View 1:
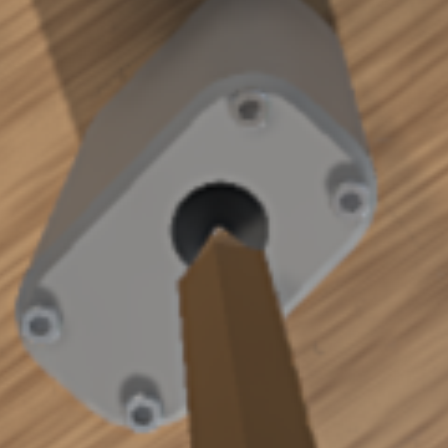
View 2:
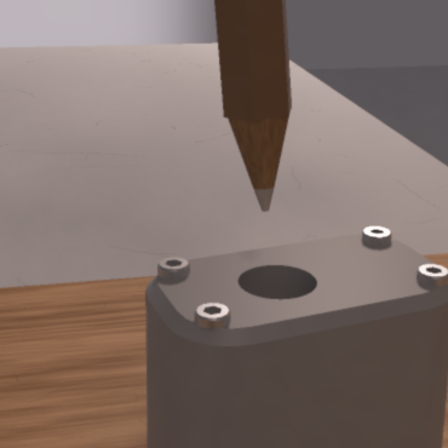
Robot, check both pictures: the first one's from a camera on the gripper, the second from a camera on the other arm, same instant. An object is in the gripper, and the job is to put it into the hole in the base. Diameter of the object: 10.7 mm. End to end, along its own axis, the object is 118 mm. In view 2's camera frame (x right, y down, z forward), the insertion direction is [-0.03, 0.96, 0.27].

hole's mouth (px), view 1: (219, 229)
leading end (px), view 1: (218, 232)
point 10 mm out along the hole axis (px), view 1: (217, 263)
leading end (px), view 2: (265, 210)
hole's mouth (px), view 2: (277, 281)
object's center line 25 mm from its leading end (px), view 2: (253, 40)
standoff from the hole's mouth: 13.5 mm
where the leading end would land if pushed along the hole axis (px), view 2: (263, 294)
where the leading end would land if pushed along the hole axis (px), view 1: (222, 189)
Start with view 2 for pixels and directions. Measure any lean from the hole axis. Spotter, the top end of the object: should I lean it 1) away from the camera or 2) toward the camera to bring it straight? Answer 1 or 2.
2
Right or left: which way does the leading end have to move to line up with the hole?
right
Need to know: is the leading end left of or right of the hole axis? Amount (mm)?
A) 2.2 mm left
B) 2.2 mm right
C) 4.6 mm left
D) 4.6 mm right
A
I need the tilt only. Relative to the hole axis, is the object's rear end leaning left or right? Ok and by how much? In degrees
left, 5°
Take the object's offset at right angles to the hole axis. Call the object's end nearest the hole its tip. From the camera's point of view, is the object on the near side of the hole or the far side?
The near side.
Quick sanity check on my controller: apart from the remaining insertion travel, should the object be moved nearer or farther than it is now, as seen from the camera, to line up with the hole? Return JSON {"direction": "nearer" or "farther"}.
{"direction": "farther"}
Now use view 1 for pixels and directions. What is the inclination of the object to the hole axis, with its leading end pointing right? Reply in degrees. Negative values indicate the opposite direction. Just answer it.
-6
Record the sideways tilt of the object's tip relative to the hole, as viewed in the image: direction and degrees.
Left, 6°
